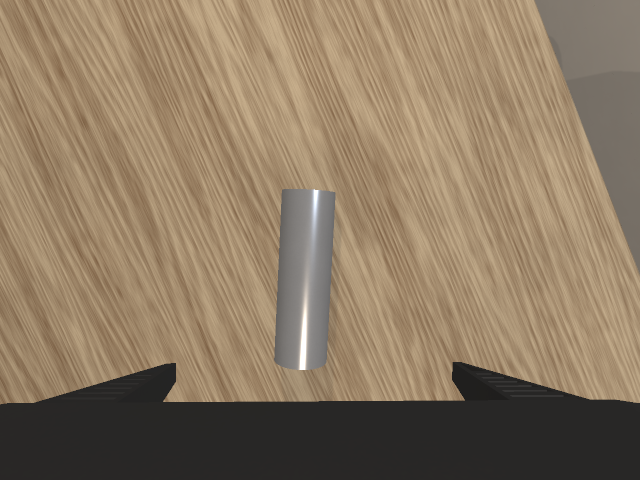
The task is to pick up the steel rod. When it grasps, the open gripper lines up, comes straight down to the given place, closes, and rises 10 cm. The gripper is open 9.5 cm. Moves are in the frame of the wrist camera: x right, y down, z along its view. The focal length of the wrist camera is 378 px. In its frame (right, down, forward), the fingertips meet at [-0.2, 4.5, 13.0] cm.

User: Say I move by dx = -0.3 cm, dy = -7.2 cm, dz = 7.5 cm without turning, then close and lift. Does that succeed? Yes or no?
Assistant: No

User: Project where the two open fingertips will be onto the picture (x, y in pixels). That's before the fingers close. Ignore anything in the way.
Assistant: [223, 191] and [398, 191]

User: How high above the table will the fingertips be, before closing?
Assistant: 2.2 cm

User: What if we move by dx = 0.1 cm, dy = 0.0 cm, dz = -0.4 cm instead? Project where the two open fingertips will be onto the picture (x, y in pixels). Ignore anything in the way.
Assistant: [174, 376] and [458, 374]
